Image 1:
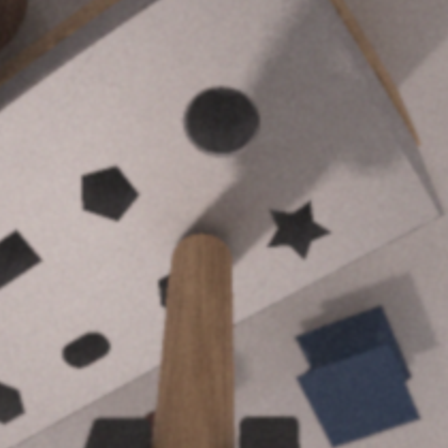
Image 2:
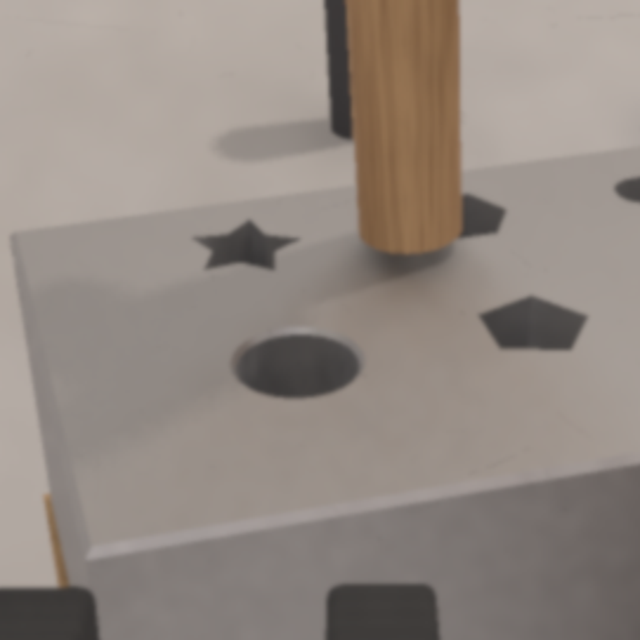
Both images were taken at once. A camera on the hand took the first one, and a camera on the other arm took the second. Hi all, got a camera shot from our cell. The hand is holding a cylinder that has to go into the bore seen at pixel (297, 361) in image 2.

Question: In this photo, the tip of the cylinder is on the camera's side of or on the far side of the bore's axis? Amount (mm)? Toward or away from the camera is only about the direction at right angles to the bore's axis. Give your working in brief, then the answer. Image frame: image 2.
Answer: Image 2: tip at (410, 229), bore at (297, 361)
Image 1: tip at (201, 261), bore at (221, 122)
Let g be the gap along the axis, d the offset away from image 2's camera, and s the offset to the right in image 2
s ≈ 13.7 mm
In image 2 it looks 16.3 mm out along the axis: 0.85 g + 0.53 d - 0.02 s = 16.3
In image 1 it looks 30.0 mm out along the axis: 0.33 g + 0.84 d + 0.42 s = 30.0
Solving: g = 2.0 mm, d = 28.1 mm
Final answer: 28.1 mm to the far side
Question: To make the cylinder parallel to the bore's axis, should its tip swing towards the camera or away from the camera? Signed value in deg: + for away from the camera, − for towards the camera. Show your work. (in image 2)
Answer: Tip at (410, 229)
20 mm back along its center line: (405, 77)
If it were straight, that would be at (412, 78)
The difference has a component of 1.4 px away from the camera
At about 3.35 px/mm, that's 1.4 / 3.35 = 0.4 mm
Its back end leans asin(0.4 / 20) = 1° that way, so its tip points towards the camera
Final answer: 1
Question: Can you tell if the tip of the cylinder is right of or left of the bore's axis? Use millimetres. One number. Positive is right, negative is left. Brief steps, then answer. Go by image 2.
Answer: Tip at (410, 229), bore at (297, 361)
Gap along the axis ≈ 2.0 mm
Pushed straight in, it lands at (409, 243)
Its miss has a component of 112.8 px right
Scale that way ≈ 8.22 px/mm
Offset = 112.8 / 8.22 = 13.7 mm
Final answer: 13.7
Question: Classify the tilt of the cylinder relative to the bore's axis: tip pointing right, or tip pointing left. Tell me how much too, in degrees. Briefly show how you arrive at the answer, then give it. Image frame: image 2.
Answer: Tip at (410, 229)
20 mm back along its center line: (405, 77)
If it were straight, that would be at (412, 78)
The difference has a component of 6.7 px left
At about 8.36 px/mm, that's 6.7 / 8.36 = 0.8 mm
Its back end leans asin(0.8 / 20) = 2° that way, so its tip points right
Final answer: 2° right
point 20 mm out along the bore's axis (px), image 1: (215, 158)
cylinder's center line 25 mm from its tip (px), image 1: (198, 324)
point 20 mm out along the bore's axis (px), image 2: (292, 203)
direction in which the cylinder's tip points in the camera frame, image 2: [0.06, 0.79, 0.61]
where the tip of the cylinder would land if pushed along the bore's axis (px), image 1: (202, 256)
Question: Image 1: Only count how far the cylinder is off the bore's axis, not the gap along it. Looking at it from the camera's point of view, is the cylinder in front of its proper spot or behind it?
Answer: behind
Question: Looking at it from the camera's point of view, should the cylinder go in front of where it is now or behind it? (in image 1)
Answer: front
